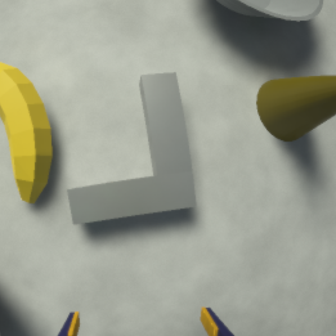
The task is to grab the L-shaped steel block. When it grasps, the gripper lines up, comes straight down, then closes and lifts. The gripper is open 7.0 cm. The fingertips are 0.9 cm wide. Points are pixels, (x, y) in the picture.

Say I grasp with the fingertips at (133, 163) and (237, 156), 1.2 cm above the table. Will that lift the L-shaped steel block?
Yes.
